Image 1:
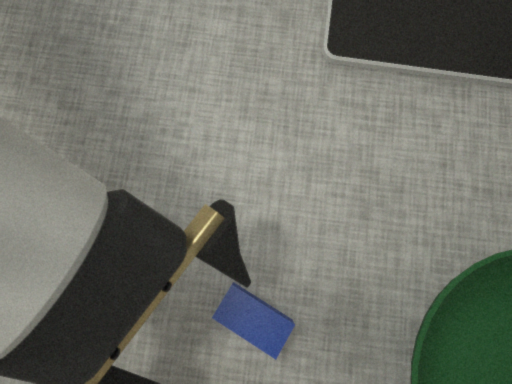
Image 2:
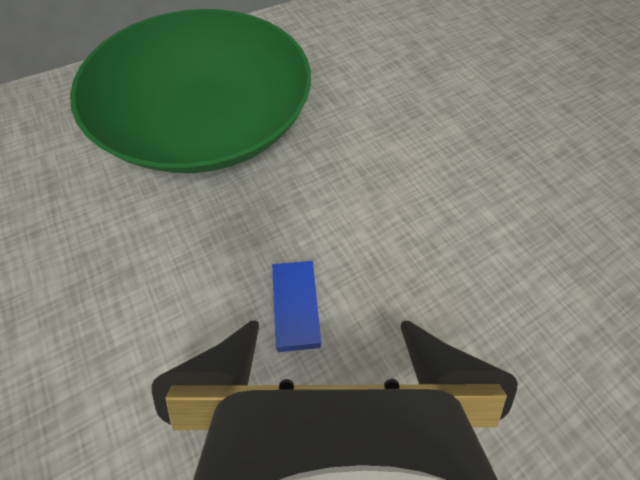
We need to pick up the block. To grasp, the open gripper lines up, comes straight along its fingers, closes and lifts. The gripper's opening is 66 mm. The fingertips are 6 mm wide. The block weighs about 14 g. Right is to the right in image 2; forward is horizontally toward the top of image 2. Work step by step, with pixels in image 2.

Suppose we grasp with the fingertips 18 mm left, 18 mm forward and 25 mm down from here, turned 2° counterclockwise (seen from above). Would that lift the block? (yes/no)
Open fingertips: (235, 305) and (354, 302)
Their height above the table: 9 mm
Way in: clear.
The fingers overlap it by 12 mm from their tips.
Width at the pads: 23 mm
Once gripped, the pads press on it head-on.
Weight: about 14 g
Center of mass: (295, 305)
The pads can hold that.
Answer: yes
